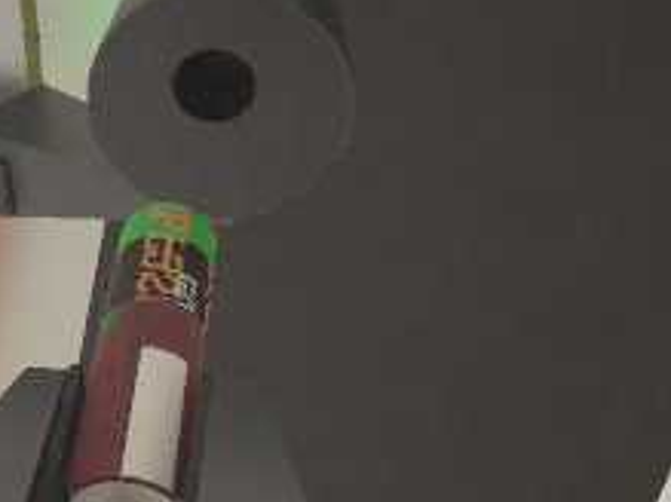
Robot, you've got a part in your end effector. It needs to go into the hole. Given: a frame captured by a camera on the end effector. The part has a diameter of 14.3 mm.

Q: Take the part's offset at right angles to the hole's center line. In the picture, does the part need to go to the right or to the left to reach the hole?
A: It needs to go to the right.
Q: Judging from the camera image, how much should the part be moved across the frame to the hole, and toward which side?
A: 3 mm toward the right
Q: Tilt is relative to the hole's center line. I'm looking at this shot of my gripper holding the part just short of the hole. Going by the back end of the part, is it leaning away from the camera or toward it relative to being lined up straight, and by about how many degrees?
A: Away from the camera, 3°
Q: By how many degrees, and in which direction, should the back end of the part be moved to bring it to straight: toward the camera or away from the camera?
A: 3°, toward the camera
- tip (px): [169, 239]
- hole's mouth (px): [213, 86]
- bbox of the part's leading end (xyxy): [122, 201, 215, 275]
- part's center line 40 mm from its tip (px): [135, 447]
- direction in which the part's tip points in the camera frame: [0.05, -0.75, 0.65]
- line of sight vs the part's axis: 39 degrees
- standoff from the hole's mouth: 53 mm
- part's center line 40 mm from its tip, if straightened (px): [133, 437]
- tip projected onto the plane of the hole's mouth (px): [199, 85]
